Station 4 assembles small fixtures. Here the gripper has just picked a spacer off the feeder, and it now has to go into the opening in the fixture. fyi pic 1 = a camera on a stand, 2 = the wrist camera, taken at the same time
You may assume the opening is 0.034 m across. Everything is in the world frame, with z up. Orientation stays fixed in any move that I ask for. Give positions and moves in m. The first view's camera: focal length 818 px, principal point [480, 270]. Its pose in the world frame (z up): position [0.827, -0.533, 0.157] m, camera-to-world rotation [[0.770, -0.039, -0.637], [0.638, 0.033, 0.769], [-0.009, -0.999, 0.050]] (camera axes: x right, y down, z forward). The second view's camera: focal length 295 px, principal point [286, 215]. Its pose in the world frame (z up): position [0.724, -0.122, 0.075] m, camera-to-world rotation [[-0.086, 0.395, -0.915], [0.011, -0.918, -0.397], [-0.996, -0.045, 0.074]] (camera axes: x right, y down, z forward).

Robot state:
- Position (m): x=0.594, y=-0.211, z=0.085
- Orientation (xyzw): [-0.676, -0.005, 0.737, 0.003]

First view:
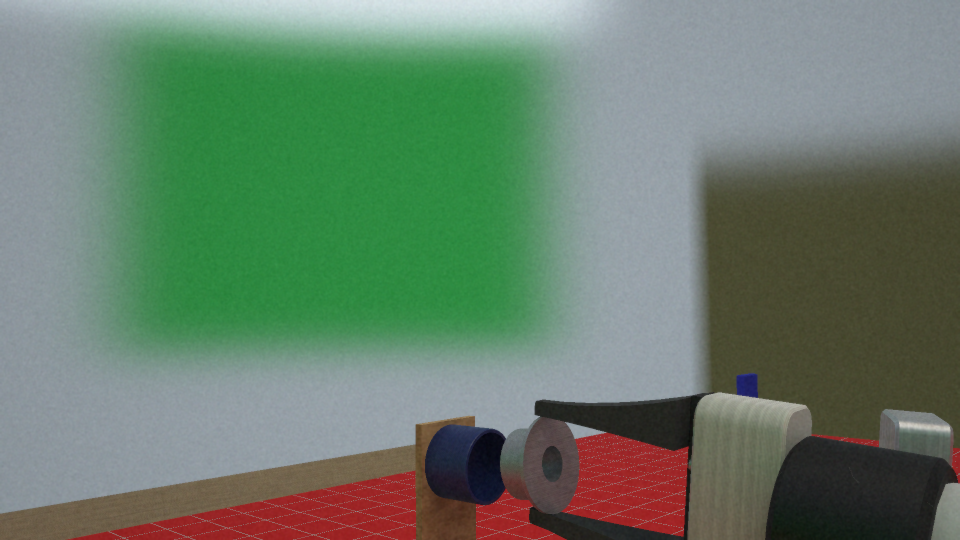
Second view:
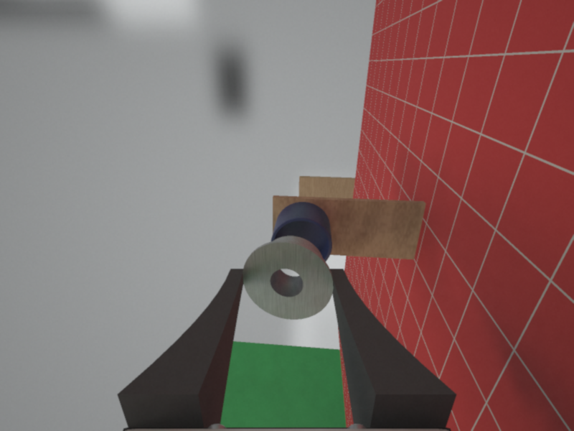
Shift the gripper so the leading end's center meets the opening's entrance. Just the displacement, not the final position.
x=-0.020, y=0.000, z=-0.004
